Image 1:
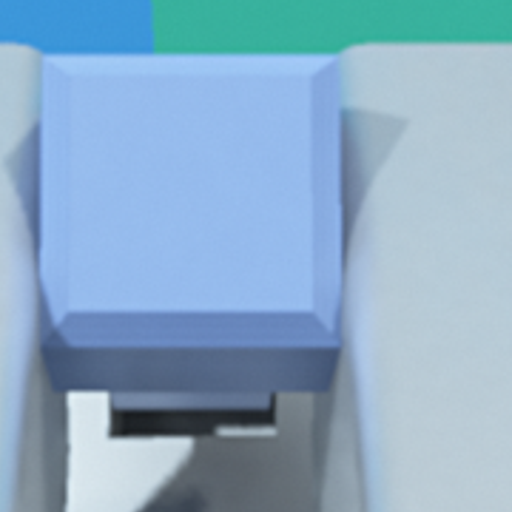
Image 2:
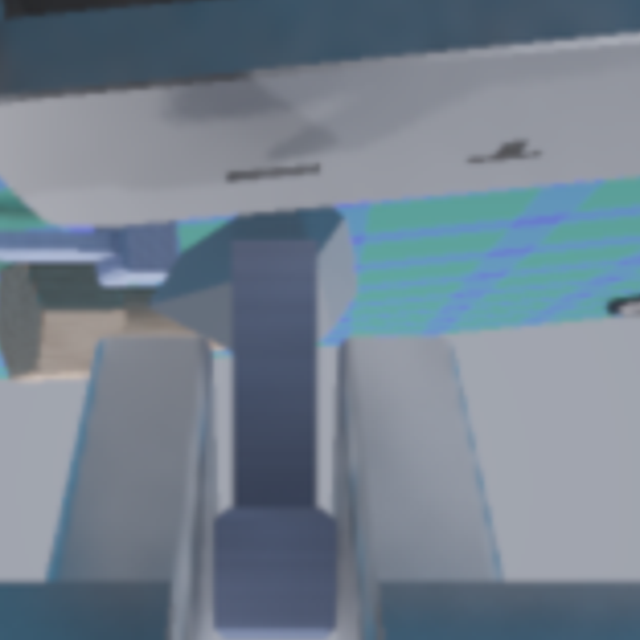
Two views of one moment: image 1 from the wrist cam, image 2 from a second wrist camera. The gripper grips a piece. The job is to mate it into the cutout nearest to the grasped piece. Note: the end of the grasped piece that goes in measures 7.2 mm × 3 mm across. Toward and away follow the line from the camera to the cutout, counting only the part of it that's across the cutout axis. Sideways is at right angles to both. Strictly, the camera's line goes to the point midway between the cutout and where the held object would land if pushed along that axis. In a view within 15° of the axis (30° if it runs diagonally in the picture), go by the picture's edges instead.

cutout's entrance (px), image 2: (273, 173)
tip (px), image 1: (190, 375)
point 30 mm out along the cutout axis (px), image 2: (306, 517)
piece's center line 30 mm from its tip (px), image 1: (190, 219)
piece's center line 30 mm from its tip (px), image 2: (274, 592)
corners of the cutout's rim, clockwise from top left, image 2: (226, 172), (321, 163), (319, 174), (228, 182)
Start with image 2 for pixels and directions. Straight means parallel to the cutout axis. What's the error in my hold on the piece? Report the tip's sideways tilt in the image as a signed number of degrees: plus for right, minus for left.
5°
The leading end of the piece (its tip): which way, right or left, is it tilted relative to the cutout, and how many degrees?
Right, 5°
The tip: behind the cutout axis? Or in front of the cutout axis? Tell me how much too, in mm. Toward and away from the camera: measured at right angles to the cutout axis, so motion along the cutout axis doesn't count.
in front, 1 mm
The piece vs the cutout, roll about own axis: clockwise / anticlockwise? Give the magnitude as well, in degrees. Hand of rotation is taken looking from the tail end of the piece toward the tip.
0 degrees
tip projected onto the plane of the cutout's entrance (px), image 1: (202, 407)
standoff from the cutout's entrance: 6 mm
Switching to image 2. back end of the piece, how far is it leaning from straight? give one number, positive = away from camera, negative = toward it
-4°
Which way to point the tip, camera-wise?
Toward the camera.
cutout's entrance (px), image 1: (192, 396)
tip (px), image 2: (274, 244)
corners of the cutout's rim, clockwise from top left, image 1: (110, 360), (275, 356), (275, 433), (109, 437)
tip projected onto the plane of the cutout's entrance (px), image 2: (268, 172)
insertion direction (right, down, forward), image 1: [0.10, 0.25, 0.96]
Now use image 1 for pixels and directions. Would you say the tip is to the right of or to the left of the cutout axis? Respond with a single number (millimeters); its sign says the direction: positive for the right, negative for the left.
0
